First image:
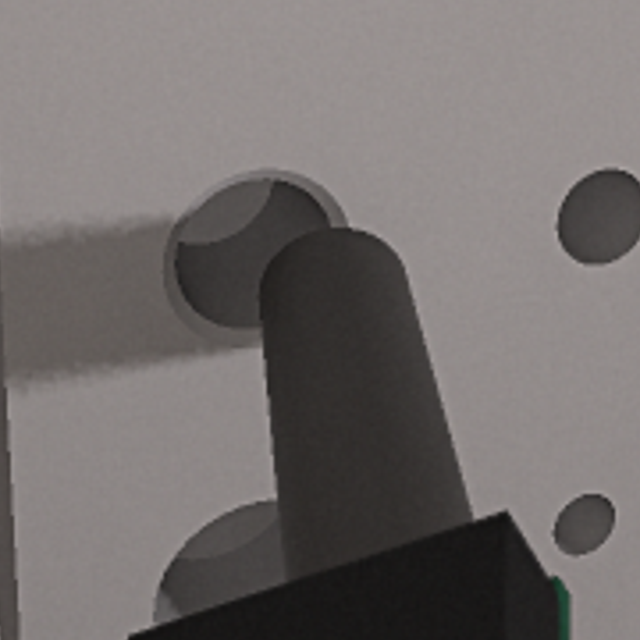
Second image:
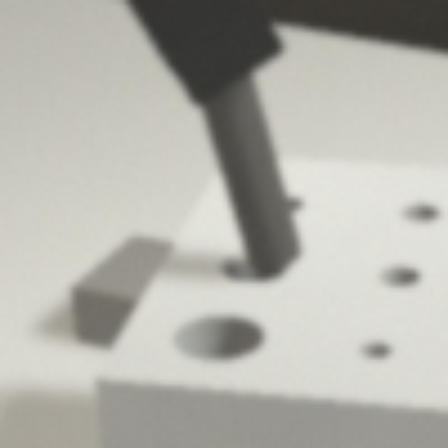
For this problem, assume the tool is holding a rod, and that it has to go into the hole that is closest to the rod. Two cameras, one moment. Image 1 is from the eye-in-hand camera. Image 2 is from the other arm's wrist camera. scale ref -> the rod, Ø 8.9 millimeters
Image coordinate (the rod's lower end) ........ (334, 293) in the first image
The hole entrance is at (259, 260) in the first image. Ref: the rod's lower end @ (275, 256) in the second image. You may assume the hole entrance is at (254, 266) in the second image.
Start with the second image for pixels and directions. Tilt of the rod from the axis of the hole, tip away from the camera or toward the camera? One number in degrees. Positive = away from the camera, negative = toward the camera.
+4
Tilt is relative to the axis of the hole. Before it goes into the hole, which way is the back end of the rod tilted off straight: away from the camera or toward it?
The back end is tilted 4° toward the camera.
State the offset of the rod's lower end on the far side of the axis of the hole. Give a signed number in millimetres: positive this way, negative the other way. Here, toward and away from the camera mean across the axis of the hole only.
-2.4
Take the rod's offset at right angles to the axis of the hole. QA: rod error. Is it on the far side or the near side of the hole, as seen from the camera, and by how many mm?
Near side, 2.4 mm
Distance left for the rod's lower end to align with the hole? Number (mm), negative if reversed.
+3.3
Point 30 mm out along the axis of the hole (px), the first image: (434, 523)
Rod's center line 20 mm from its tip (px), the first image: (373, 508)
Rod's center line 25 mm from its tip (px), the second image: (234, 115)
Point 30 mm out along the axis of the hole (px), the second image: (247, 87)
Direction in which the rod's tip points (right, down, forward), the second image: [0.25, 0.78, 0.57]
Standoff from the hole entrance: 2.8 mm
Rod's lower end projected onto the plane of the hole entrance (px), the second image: (275, 272)
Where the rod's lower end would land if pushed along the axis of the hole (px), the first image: (320, 275)
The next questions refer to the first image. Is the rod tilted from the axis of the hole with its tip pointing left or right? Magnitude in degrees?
Right, 12°
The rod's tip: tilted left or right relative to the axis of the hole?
Right
